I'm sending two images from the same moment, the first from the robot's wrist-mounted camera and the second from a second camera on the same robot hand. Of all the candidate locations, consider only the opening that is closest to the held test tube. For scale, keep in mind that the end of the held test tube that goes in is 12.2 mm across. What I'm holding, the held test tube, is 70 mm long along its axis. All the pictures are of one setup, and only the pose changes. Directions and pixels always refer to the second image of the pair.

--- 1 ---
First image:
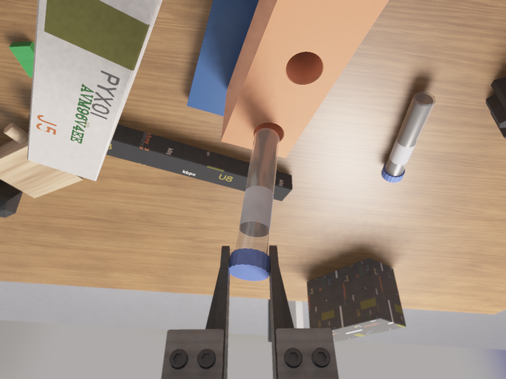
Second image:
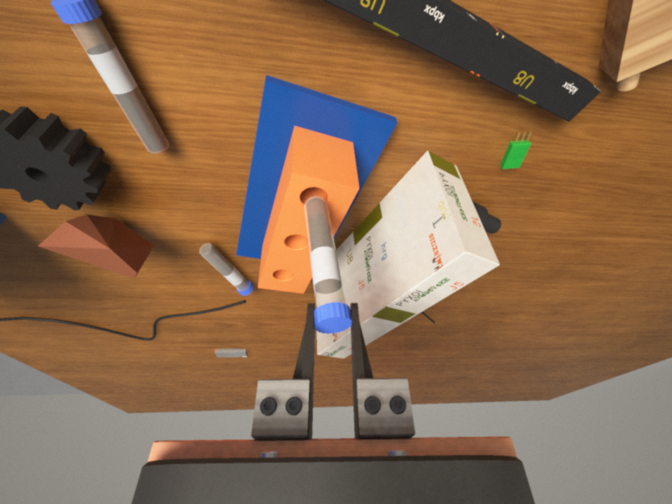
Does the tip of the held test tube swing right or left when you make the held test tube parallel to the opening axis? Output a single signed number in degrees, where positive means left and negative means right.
-5

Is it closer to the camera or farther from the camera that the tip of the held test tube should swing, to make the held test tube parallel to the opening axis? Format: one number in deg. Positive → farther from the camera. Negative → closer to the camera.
-1

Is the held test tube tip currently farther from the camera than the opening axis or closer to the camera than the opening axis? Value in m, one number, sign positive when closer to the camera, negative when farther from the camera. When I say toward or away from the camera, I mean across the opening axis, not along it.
-0.0014

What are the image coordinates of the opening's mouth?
(313, 198)

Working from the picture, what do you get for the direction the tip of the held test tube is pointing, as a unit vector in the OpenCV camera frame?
[-0.14, -0.78, 0.60]

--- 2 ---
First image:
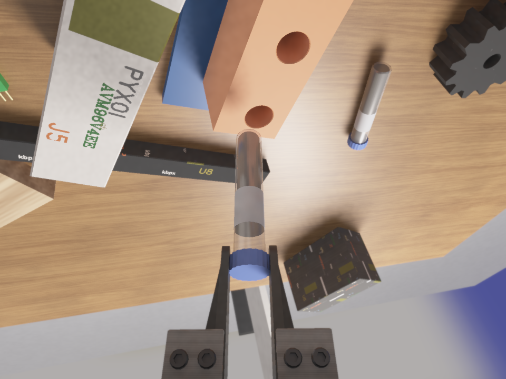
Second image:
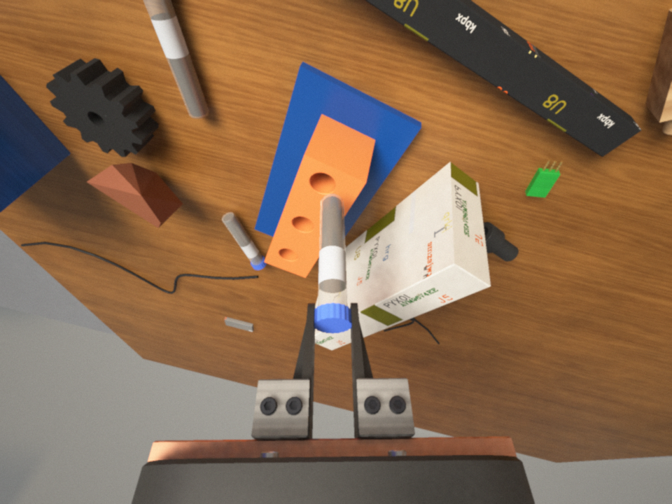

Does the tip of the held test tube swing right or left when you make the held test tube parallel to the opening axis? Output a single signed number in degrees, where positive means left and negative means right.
-12

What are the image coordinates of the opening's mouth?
(322, 183)

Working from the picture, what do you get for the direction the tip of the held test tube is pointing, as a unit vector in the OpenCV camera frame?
[-0.01, -0.80, 0.60]
